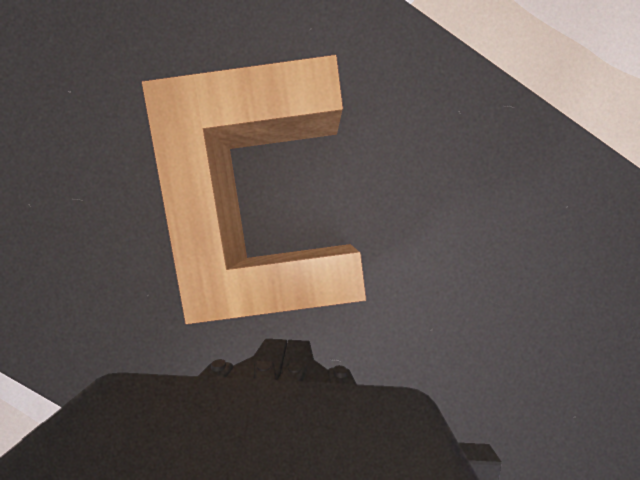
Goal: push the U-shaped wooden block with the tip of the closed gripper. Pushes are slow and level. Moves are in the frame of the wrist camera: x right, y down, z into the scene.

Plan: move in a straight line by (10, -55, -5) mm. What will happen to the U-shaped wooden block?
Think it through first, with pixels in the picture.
The push goes from (286, 360) to (310, 229).
In the picture, it goes mostly up.
The center of mass is at (249, 199). Projected to the push's height, it's at (244, 198).
The push's line passes right of the center of mass.
Pushing up, right of the center of mass, turns it counterclockwise.
Answer: It slides, and turns counterclockwise by about 15° (seen from above).

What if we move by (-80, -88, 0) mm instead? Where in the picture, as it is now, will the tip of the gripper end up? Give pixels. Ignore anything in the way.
(96, 153)

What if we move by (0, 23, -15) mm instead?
(281, 440)

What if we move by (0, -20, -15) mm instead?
(281, 325)

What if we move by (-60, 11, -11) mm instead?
(125, 402)
